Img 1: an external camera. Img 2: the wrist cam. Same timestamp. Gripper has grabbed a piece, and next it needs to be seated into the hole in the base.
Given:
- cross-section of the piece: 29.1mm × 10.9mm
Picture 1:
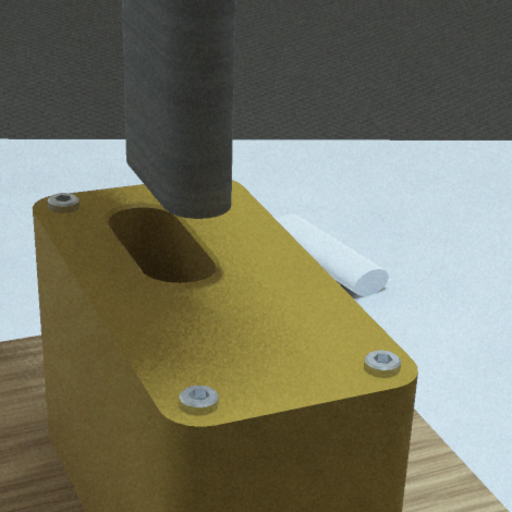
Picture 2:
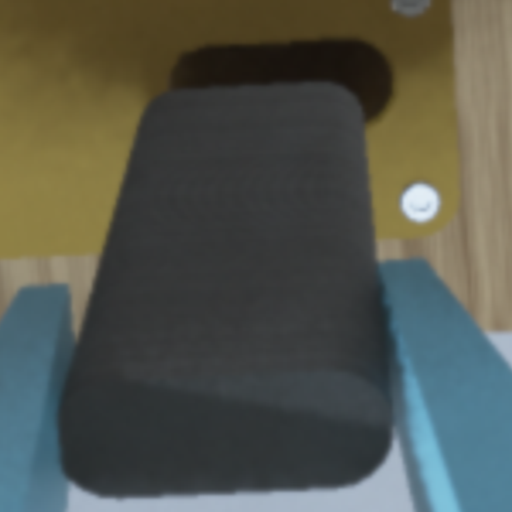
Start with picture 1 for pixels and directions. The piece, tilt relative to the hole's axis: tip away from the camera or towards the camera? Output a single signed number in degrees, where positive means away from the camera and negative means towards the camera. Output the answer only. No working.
0
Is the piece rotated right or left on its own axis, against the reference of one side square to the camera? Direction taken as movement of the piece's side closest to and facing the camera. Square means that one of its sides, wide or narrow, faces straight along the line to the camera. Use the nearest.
right
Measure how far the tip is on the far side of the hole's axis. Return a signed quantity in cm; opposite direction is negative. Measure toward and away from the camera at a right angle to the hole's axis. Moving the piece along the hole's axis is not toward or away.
-0.29
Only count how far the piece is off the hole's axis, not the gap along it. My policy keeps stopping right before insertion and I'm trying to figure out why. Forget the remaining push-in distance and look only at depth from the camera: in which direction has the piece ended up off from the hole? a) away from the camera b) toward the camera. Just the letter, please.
b
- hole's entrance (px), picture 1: (160, 240)
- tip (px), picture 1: (177, 182)
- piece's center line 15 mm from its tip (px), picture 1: (177, 93)
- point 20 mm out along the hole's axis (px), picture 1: (159, 128)
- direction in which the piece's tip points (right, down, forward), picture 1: [-0.07, 0.84, 0.53]
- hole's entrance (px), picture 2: (279, 88)
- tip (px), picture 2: (251, 126)
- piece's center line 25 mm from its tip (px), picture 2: (245, 185)
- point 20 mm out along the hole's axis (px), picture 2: (277, 129)
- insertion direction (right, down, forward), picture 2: [0.03, -0.25, 0.97]
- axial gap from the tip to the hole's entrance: 1.20 cm
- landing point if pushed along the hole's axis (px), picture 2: (253, 101)
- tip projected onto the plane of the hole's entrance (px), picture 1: (177, 248)
